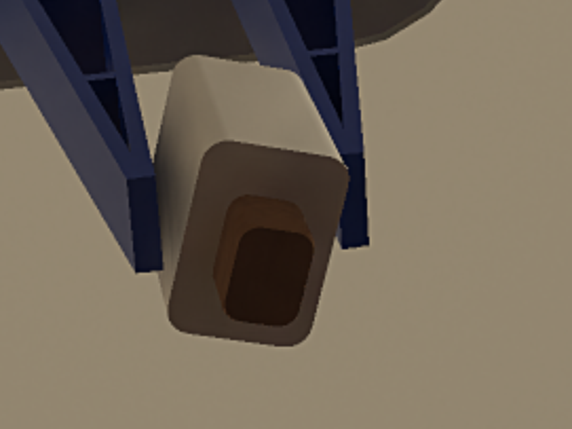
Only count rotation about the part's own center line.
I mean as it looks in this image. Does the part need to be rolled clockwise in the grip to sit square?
No

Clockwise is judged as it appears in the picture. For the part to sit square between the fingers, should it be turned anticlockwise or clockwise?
Anticlockwise
